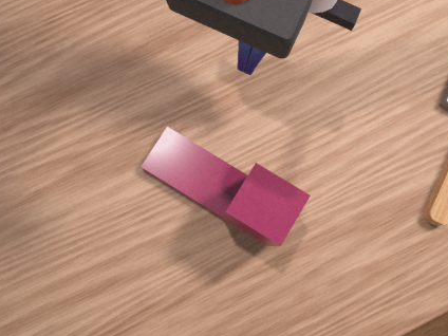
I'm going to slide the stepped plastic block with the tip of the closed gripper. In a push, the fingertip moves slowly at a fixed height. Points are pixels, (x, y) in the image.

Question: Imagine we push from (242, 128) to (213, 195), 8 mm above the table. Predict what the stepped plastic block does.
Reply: It slides, and turns counterclockwise by about 30° (seen from above).

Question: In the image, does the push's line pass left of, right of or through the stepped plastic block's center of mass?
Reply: Left of it

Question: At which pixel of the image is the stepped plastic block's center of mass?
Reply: (246, 199)
